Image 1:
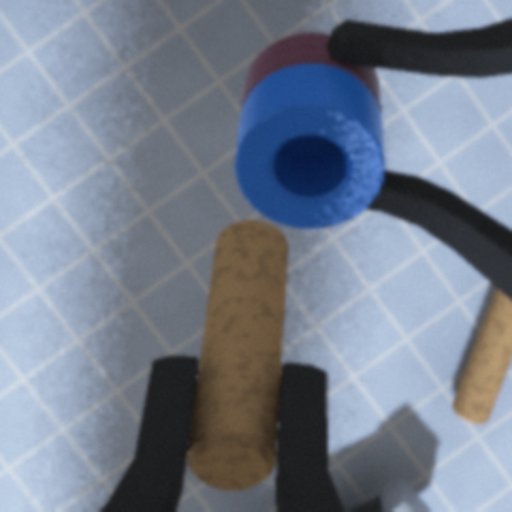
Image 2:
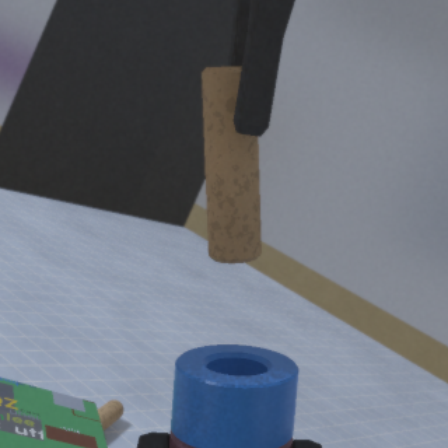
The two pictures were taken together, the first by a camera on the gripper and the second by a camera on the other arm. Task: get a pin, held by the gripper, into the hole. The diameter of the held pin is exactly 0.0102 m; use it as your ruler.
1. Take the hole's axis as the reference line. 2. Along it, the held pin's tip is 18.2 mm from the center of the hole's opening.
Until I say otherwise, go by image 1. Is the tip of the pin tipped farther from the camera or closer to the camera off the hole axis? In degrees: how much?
6° closer
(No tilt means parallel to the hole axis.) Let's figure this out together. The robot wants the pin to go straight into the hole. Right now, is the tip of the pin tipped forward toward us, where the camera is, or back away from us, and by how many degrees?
Forward toward us, 6 degrees.
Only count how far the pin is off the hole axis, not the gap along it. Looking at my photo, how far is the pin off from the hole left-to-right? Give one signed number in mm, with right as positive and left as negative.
-8 mm
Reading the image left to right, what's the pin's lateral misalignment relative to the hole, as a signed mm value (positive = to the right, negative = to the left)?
-8 mm
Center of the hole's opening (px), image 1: (310, 169)
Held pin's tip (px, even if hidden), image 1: (252, 242)
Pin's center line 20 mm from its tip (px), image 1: (241, 355)
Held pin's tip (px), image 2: (235, 258)
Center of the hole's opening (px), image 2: (237, 363)
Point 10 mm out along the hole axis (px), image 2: (241, 311)
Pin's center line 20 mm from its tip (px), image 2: (231, 155)
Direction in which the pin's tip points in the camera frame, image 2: [0.02, 0.99, 0.13]
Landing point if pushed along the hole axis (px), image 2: (228, 349)
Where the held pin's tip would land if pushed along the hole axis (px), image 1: (259, 168)
